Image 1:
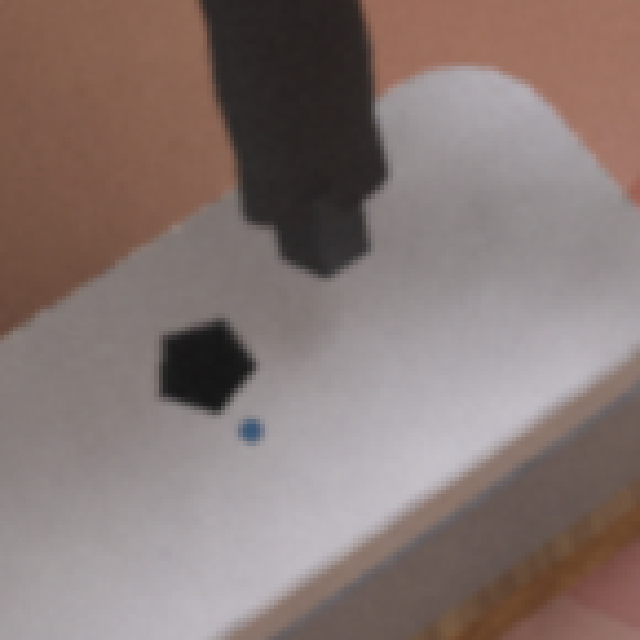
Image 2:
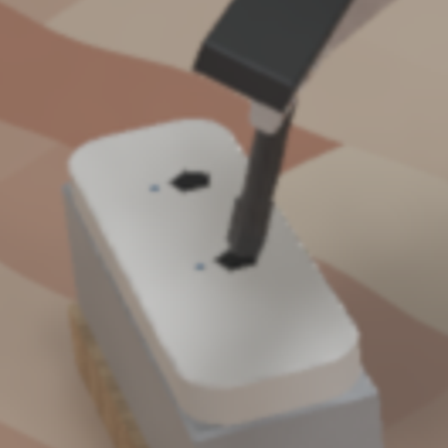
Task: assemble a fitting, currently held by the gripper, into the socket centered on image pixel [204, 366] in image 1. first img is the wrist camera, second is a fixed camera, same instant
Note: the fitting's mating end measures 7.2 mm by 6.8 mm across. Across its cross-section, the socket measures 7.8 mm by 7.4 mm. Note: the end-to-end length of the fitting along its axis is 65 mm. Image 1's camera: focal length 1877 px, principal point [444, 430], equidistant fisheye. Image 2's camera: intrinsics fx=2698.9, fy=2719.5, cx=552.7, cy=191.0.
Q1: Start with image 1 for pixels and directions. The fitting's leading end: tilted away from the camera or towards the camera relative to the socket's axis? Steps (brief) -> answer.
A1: Leading end at [326, 246]
20 mm back along its center line: [292, 62]
If it were straight, that would be at [304, 122]
The difference has a component of 66.4 px away from the camera
At about 12.08 px/mm, that's 66.4 / 12.08 = 5.5 mm
Its top leans asin(5.5 / 20) = 16° that way, so its leading end points towards the camera
Final answer: towards
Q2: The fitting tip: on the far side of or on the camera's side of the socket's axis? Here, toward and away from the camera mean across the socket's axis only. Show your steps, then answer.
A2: Image 1: leading end at [326, 246], socket at [204, 366]
Image 2: leading end at [245, 247], socket at [237, 258]
Let g be the gap along the axis, d the offset away from image 1's camera, and s the offset to the right in image 1
s ≈ 12.1 mm
In image 1 it looks 5.7 mm out along the axis: 0.4 g + 0.91 d - 0.09 s = 5.7
In image 2 it looks 1.9 mm out along the axis: 0.85 g - 0.06 d - 0.53 s = 1.9
Solving: g = 10.0 mm, d = 3.1 mm
Final answer: far side
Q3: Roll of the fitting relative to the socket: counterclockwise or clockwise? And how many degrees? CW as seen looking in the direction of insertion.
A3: 13° clockwise
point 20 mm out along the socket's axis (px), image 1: [167, 263]
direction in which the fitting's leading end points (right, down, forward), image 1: [0.07, 0.59, 0.81]
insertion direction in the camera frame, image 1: [0.02, 0.35, 0.94]
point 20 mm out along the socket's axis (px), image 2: [227, 165]
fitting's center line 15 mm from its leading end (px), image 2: [261, 177]
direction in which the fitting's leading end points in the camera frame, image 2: [-0.25, 0.83, 0.51]
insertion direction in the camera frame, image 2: [0.03, 0.85, 0.52]
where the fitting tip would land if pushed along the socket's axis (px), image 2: [250, 293]
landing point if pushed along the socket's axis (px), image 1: [334, 298]
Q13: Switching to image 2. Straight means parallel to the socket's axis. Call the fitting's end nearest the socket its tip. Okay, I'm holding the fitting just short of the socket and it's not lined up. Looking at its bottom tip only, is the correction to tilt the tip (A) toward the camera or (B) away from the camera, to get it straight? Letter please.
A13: A
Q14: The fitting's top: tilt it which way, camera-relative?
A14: Away from the camera.
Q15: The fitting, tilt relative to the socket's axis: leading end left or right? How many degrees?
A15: 16° left
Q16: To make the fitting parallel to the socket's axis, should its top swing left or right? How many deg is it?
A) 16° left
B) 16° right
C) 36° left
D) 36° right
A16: A
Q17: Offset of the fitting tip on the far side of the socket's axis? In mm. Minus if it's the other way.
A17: -12.3
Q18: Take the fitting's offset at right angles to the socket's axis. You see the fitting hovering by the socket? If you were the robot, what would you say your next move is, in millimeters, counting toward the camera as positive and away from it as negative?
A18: -12.3 mm
